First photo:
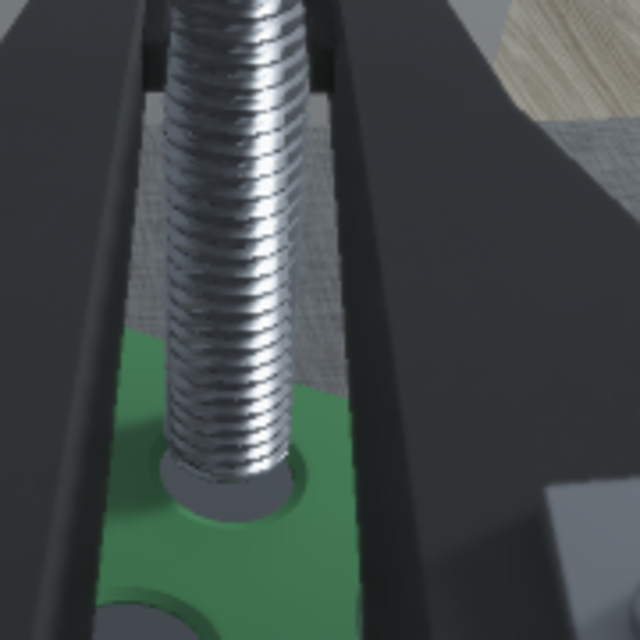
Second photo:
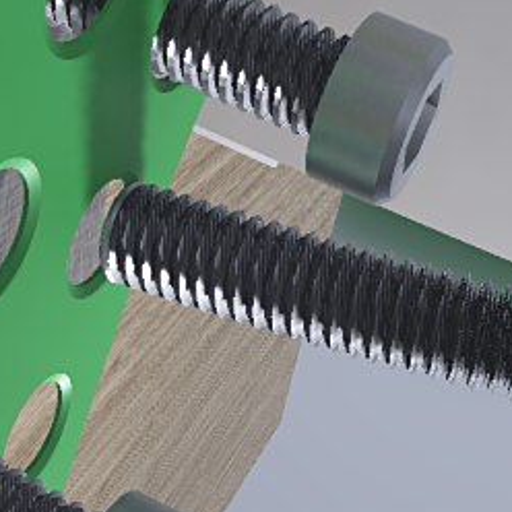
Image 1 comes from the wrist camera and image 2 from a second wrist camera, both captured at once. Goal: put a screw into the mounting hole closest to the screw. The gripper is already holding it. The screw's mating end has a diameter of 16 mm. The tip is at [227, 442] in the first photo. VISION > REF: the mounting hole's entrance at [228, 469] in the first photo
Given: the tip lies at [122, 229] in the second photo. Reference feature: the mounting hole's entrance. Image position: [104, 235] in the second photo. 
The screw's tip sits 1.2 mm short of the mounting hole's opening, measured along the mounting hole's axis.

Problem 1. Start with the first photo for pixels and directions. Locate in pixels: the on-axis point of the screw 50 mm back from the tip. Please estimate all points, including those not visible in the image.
[234, 135]
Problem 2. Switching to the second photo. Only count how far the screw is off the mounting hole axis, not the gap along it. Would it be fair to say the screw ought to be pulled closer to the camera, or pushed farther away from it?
pulled
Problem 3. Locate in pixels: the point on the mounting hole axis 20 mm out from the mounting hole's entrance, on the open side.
[222, 293]
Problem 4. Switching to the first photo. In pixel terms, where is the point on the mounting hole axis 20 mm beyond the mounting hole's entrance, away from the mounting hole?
[254, 364]
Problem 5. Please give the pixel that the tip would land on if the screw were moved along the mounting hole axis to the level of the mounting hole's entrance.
[226, 448]
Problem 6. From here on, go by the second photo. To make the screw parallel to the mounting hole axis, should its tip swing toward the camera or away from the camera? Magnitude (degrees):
toward, 3°
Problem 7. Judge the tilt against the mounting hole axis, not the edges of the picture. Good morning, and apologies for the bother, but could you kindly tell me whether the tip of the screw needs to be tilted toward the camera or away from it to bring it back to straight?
Toward
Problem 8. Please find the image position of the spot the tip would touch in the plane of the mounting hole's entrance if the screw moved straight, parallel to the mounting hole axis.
[116, 226]
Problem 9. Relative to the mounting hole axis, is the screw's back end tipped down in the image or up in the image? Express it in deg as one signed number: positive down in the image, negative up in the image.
-8
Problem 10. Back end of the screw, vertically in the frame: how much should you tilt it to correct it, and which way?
8°, down
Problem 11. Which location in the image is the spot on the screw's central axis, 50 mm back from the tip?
[445, 325]
